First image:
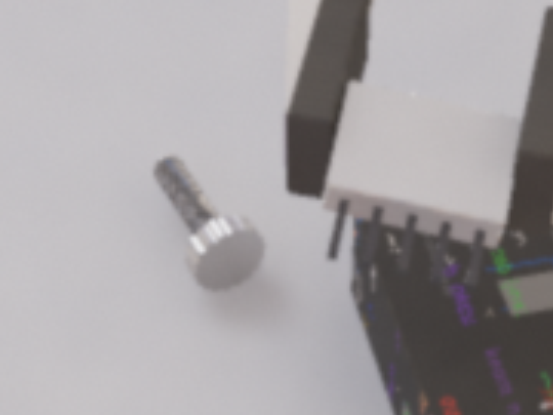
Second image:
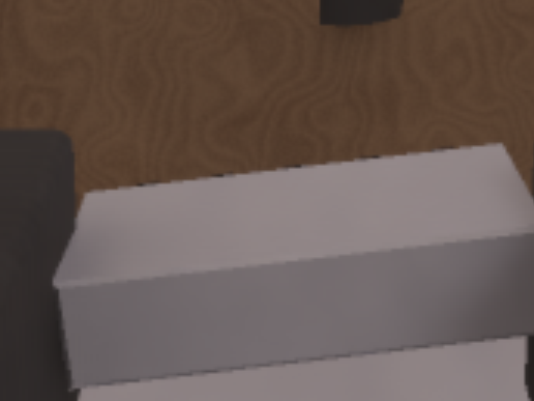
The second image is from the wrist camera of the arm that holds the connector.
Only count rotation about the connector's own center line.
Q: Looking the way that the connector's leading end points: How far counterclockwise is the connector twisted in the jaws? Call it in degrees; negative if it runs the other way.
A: 6.7

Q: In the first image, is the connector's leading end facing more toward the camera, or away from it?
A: Toward

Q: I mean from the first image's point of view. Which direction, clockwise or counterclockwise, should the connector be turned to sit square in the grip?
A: Counterclockwise

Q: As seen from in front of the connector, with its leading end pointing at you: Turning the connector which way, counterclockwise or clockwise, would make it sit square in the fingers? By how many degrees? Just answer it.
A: Counterclockwise, 6.7 degrees

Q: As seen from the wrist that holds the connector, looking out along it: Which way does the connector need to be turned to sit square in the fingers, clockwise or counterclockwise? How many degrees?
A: Clockwise, 6.7 degrees

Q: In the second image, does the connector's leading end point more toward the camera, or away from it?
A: Away
